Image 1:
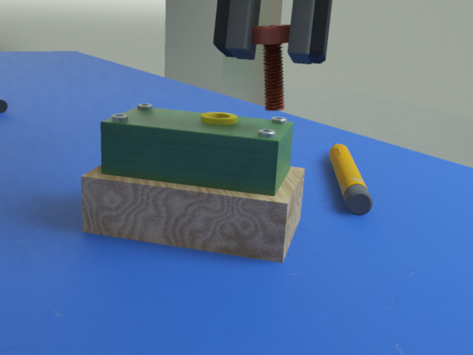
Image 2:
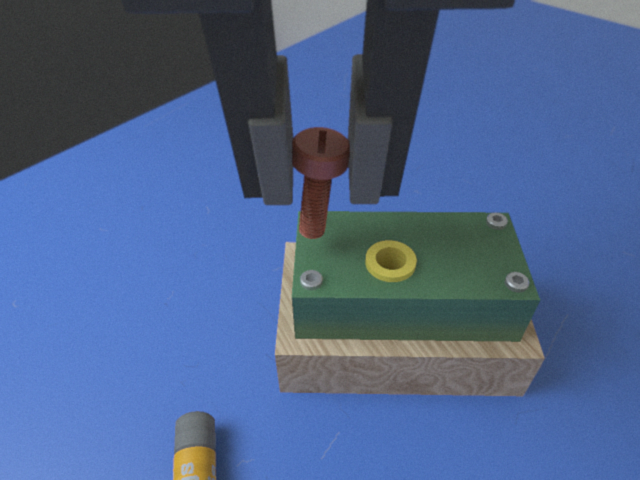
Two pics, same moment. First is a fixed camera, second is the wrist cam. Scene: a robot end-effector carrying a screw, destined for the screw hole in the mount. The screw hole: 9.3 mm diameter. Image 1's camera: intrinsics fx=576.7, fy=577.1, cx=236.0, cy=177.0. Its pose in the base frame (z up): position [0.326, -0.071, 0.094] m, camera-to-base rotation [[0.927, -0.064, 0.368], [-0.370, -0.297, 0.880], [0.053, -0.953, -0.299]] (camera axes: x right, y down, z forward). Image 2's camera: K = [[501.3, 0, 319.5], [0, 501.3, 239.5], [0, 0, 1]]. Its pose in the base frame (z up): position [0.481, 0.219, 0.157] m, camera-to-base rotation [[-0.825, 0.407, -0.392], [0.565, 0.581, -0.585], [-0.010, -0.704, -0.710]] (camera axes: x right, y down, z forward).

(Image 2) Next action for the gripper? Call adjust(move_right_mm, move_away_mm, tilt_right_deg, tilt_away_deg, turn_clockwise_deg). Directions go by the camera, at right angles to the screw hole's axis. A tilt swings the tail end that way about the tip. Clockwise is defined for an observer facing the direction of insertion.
adjust(23.9, -4.2, -6, -1, 0)
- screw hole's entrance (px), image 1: (219, 115)
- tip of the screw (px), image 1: (274, 109)
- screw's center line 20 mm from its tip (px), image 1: (272, 56)
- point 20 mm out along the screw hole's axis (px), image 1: (221, 66)
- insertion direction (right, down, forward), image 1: [-0.05, 0.95, 0.30]
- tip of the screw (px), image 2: (311, 230)
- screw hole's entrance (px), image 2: (391, 258)
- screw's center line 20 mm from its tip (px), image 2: (318, 177)
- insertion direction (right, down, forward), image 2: [0.01, 0.70, 0.71]
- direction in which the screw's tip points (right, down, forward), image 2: [-0.09, 0.71, 0.70]
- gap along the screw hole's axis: 5.9 mm
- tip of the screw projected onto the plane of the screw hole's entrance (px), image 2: (312, 244)
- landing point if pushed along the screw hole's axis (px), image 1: (273, 124)
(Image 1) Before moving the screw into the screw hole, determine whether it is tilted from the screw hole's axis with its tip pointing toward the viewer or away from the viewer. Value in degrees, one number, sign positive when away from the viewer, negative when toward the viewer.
-1
